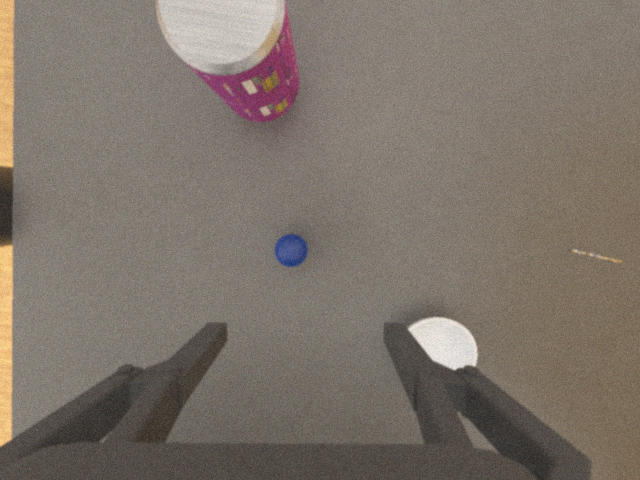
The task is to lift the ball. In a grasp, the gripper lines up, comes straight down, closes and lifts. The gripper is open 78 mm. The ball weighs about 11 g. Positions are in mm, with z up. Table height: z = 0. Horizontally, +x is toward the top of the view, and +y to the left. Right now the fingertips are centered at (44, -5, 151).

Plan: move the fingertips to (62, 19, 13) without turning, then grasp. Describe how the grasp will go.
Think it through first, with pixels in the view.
Open fingertips: (249, 248) and (328, 248)
Their height above the table: 13 mm
Way in: clear.
The fingers overlap it by 19 mm from their tips.
Width at the pads: 32 mm
Once gripped, the pads press on it head-on.
Weight: about 11 g
Center of mass: (291, 250), 1 mm horizontally from the middle of where it's gripped
The pads can hold that.
Answer: It's held firmly, and lifts cleanly.
